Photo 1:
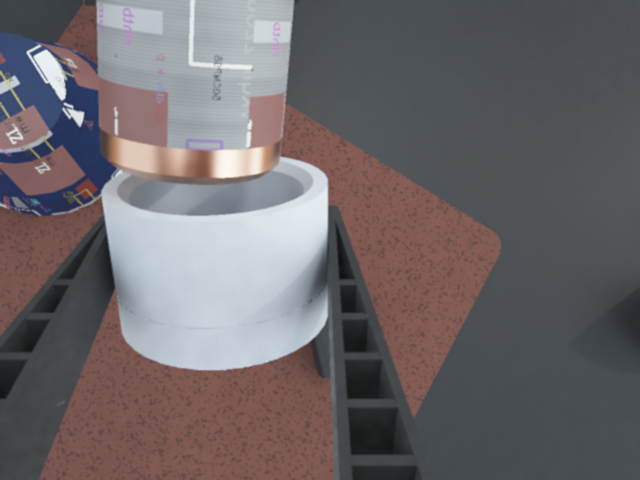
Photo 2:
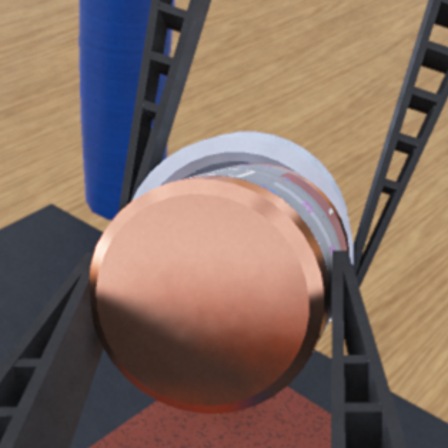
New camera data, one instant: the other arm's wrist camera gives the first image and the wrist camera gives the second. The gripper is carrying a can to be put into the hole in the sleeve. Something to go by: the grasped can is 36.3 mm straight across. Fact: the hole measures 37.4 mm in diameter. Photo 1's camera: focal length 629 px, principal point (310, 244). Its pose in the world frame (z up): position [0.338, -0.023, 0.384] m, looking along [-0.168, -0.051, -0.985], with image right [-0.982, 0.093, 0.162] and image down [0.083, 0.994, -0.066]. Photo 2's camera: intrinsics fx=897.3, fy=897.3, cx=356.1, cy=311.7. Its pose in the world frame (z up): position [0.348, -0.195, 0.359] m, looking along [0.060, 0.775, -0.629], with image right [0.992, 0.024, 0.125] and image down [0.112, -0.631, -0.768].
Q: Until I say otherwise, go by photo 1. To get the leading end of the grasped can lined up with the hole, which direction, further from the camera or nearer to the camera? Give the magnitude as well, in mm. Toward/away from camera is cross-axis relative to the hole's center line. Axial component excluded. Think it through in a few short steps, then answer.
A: Leading end at (191, 162), hole at (217, 182)
Gap along the axis ≈ 5.1 mm
Pushed straight in, it lands at (194, 185)
Its miss has a component of 1.8 px nearer to the camera
Scale that way ≈ 1.4 px/mm
Offset = 1.8 / 1.4 = 1.3 mm
Answer: Further, 1.3 mm
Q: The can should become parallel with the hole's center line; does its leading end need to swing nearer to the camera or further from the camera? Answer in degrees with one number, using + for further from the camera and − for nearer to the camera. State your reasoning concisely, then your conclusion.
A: If it were straight, the can would be seen about 75° from end-on
It's seen about 75° from end-on
Its tail end leans 75 - 75 = 0°
Answer: 0
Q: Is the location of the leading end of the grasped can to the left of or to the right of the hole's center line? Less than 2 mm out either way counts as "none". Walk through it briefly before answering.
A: Leading end at (191, 162), hole at (217, 182)
Gap along the axis ≈ 5.1 mm
Pushed straight in, it lands at (194, 185)
Its miss has a component of 23.2 px to the left
Scale that way ≈ 4.76 px/mm
Offset = 23.2 / 4.76 = 4.9 mm
Answer: Left
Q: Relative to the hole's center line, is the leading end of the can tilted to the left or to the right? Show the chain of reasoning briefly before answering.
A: Leading end at (191, 162)
30 mm back along its center line: (197, 8)
If it were straight, that would be at (178, 8)
The difference has a component of 18.6 px to the right
At about 5.35 px/mm, that's 18.6 / 5.35 = 3.5 mm
Its tail end leans asin(3.5 / 30) = 7° that way, so its leading end points to the left
Answer: Left
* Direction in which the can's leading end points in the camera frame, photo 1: [-0.10, 0.93, 0.36]
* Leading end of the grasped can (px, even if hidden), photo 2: (260, 254)
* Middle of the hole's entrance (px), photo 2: (237, 253)
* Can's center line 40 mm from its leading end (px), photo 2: (212, 293)
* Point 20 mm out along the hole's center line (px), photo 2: (227, 271)
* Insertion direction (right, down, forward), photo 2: [-0.03, -0.22, 0.97]
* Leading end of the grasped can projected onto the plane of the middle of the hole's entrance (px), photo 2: (262, 250)
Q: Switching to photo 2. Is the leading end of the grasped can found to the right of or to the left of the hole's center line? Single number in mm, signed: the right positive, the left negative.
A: 5.0
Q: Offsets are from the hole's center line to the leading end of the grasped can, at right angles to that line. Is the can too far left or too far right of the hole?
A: right
